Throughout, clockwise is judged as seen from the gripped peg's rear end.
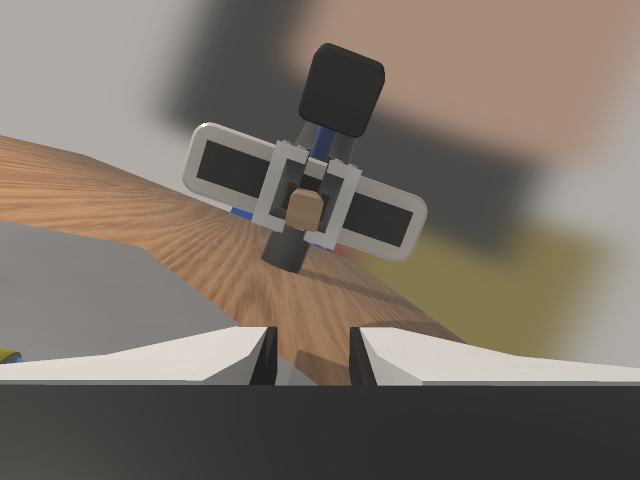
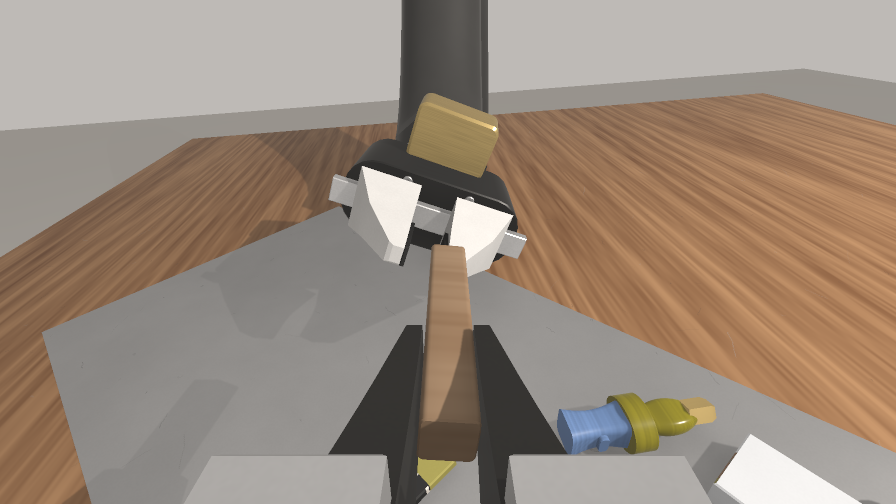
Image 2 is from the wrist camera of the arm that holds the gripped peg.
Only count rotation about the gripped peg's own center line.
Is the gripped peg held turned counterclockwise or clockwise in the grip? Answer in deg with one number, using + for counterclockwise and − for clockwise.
-5
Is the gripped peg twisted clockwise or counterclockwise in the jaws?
Clockwise
